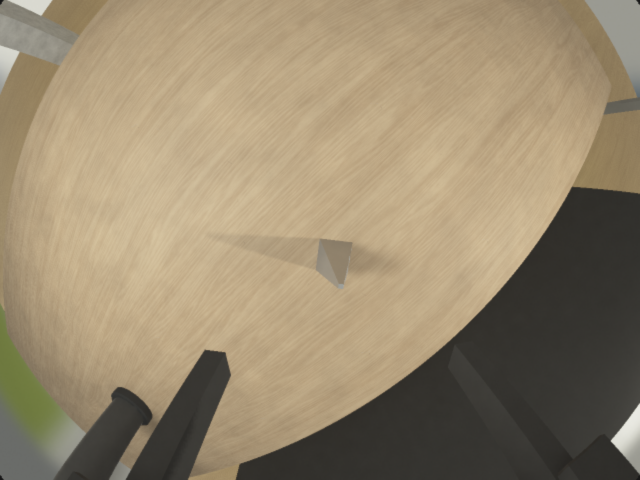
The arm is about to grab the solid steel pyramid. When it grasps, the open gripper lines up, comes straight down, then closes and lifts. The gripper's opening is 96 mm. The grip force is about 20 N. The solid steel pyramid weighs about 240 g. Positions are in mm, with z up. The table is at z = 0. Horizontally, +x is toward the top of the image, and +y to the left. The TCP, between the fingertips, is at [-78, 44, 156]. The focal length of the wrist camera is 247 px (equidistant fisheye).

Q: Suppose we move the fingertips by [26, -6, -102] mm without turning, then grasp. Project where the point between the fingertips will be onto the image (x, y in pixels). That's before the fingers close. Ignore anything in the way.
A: [339, 246]

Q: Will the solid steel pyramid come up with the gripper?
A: No
